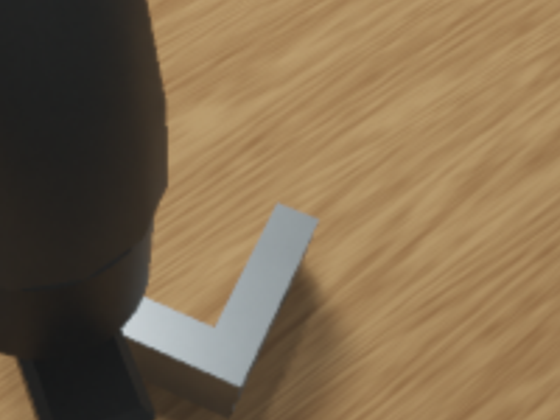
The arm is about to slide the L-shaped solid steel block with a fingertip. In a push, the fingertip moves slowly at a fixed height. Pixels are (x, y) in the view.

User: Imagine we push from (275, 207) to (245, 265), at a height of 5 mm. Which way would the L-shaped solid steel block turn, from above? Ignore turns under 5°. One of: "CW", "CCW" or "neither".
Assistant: neither
